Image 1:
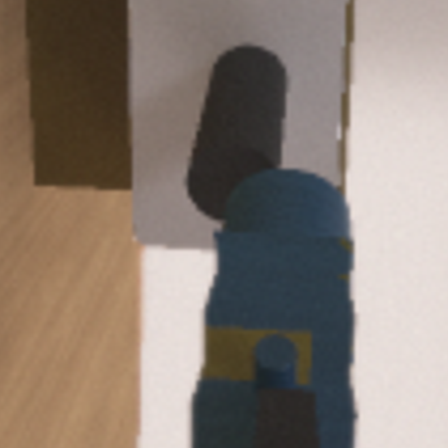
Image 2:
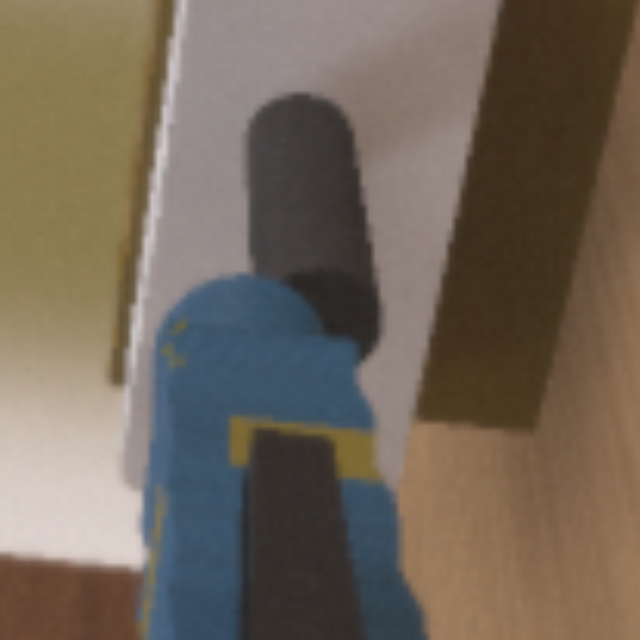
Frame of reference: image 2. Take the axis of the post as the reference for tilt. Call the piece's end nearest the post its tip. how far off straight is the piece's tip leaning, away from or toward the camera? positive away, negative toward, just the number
+11°
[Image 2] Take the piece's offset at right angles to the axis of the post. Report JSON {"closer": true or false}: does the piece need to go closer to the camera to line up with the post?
{"closer": false}
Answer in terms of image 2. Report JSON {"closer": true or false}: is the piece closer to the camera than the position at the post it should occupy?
{"closer": true}
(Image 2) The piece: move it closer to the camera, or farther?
Farther
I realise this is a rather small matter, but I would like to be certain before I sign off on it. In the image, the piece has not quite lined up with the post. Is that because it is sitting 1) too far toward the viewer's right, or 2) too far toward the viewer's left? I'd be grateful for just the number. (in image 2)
2
